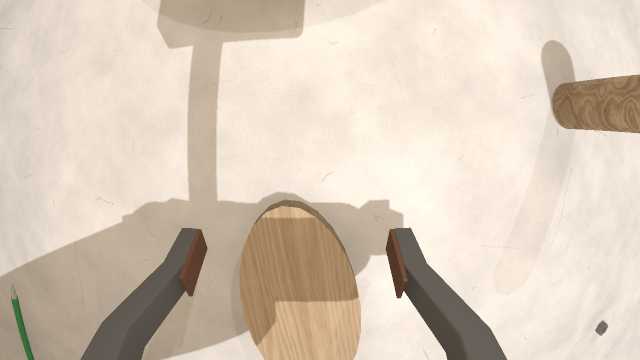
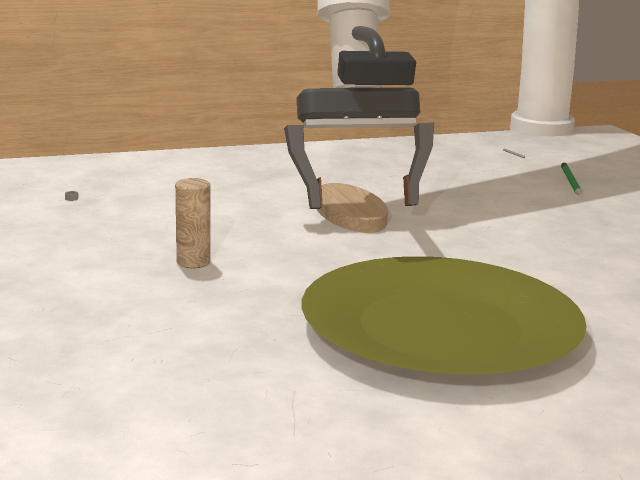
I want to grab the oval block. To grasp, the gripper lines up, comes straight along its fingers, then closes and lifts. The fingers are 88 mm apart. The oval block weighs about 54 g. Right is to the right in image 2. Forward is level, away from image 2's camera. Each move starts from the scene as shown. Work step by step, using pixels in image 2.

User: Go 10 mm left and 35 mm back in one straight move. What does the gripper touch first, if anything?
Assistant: Path of the gripper's tip: (364, 206) to (356, 217)
Height above the table: 23 mm to 23 mm
Nothing is in the way.
Answer: Nothing

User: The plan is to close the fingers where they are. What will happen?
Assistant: Open fingertips: (321, 208) and (406, 205)
Their height above the table: 23 mm
Way in: clear.
Between the pads: nothing. They close 7 mm short of it.
Answer: The fingers miss it, and close on air.
